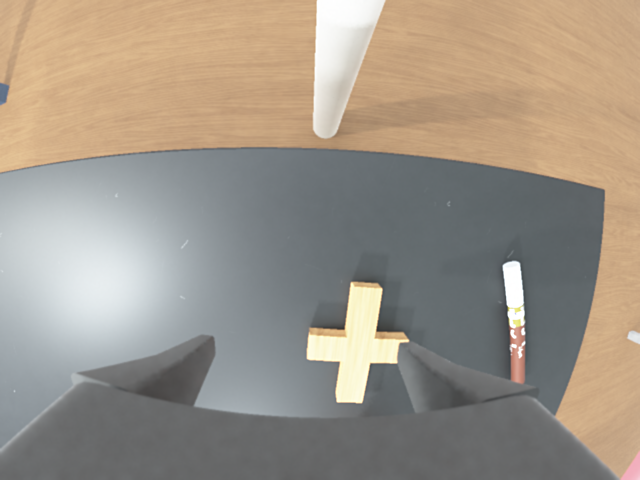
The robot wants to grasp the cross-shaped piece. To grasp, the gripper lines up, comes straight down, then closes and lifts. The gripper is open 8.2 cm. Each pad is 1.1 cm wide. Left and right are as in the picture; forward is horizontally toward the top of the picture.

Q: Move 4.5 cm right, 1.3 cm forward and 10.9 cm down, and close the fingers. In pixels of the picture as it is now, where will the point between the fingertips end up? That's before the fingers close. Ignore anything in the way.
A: [365, 269]

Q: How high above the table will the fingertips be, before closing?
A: 0.8 cm

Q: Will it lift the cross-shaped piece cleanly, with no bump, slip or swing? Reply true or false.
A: false

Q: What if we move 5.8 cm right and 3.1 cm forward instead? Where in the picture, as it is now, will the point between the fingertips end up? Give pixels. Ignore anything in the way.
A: [439, 279]

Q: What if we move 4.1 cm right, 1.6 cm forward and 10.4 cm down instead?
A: [361, 266]

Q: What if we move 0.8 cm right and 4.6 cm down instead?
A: [321, 314]

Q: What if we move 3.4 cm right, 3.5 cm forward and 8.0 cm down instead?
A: [358, 247]
